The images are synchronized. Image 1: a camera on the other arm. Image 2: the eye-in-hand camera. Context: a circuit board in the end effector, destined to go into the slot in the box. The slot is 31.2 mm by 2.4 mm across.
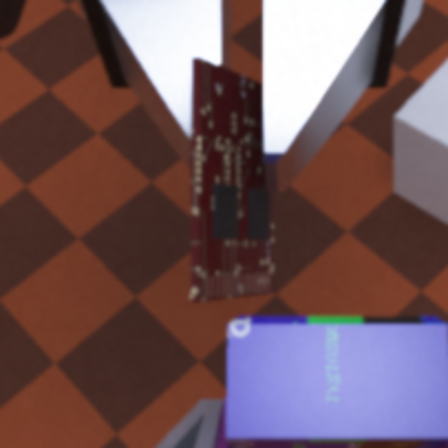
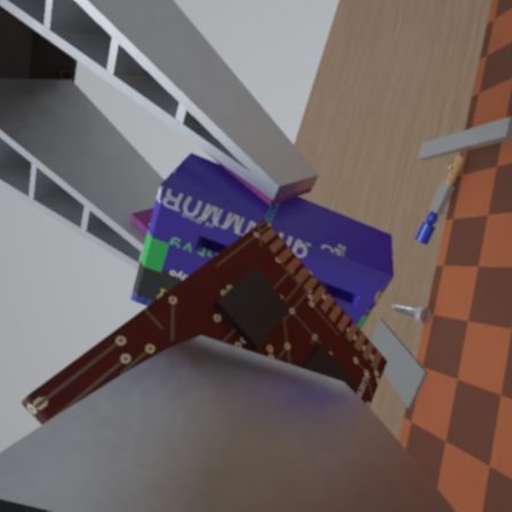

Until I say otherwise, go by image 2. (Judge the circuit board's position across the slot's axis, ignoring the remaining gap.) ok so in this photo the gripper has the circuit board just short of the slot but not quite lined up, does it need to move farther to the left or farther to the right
farther to the left
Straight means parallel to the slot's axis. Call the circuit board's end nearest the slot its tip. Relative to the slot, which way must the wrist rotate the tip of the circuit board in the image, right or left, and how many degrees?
Left, 17.7 degrees
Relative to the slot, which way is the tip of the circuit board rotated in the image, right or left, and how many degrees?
Right, 17.7 degrees
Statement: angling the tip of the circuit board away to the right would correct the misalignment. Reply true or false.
false
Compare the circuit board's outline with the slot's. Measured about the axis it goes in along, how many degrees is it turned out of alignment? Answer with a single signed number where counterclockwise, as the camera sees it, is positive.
-21.4 degrees
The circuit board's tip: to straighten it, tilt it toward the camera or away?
Toward, by 3.6°.
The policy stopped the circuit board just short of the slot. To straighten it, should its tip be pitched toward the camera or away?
Its tip should be pitched toward the camera.
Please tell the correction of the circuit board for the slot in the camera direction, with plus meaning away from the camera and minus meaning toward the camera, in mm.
+7 mm
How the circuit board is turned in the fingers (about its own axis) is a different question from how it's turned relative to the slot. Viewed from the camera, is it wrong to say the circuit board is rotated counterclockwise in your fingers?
Yes
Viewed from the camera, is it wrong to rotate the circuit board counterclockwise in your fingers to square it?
No
